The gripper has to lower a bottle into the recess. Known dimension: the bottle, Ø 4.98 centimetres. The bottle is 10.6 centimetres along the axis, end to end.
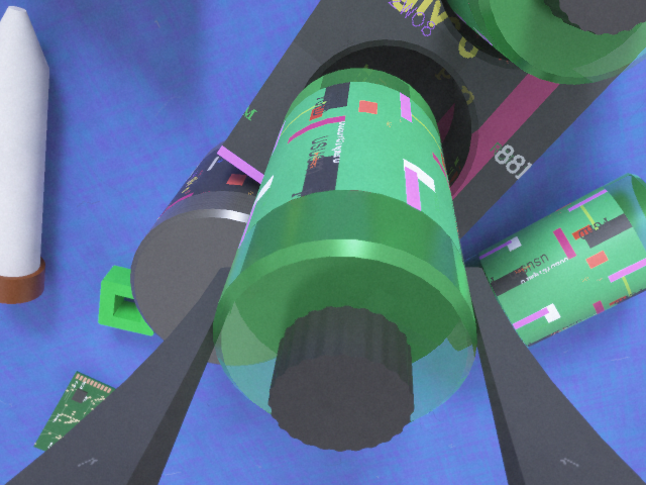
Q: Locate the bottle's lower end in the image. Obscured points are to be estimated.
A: (360, 146)

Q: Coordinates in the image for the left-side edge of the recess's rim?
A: (298, 143)

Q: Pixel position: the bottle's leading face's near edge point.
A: (356, 73)

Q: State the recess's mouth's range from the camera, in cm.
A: 19.3 cm

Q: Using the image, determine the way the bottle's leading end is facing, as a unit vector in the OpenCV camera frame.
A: [0.00, -0.61, 0.79]

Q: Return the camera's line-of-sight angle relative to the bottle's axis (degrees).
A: 24°

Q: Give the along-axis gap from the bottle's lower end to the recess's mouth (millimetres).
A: 6.4 mm

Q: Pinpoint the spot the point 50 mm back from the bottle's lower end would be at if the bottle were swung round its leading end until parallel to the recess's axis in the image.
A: (359, 210)

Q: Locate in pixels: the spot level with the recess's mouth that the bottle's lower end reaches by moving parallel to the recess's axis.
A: (361, 140)

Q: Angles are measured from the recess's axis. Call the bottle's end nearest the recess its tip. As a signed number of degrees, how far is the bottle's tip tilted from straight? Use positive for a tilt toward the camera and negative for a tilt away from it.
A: +7°

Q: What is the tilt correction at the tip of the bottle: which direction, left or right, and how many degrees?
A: Left, 2°

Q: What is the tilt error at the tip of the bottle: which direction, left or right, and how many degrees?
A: Right, 2°
